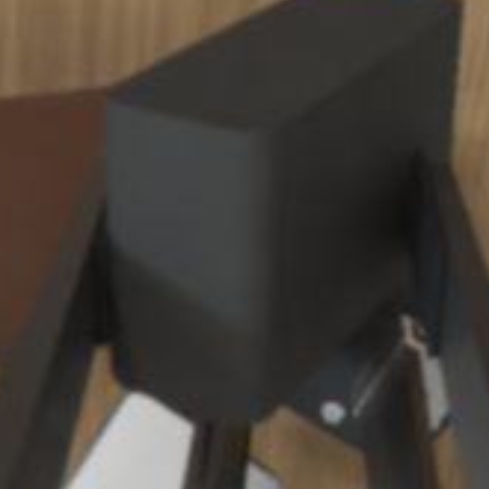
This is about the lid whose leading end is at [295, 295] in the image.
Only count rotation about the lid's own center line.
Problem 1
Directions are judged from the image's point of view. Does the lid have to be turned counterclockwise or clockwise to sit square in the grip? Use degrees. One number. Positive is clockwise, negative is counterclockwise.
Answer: -28

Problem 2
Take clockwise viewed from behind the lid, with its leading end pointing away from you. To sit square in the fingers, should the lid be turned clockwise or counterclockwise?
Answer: Counterclockwise

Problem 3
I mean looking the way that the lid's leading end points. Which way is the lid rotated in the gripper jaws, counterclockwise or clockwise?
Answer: Clockwise
